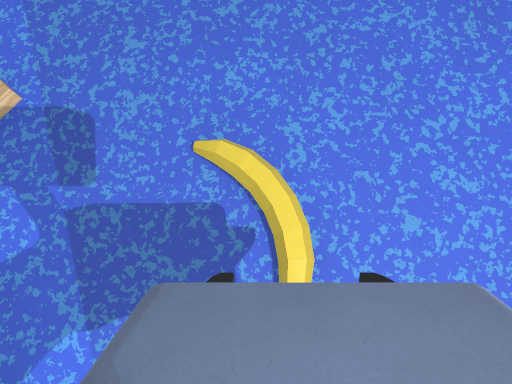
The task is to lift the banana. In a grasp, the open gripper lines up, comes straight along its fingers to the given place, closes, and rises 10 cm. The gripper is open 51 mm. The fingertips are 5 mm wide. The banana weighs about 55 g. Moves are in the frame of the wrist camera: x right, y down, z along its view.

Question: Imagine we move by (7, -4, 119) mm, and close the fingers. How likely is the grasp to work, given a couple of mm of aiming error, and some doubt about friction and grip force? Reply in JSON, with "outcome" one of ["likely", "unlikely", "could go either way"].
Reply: {"outcome": "likely"}

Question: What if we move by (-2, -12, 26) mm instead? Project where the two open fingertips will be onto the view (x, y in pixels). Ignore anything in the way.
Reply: (232, 240) and (339, 240)

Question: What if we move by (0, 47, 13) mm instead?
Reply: (235, 376) and (350, 377)

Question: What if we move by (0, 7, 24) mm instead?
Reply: (236, 280) and (344, 280)

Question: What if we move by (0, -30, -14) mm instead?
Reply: (231, 207) and (369, 206)
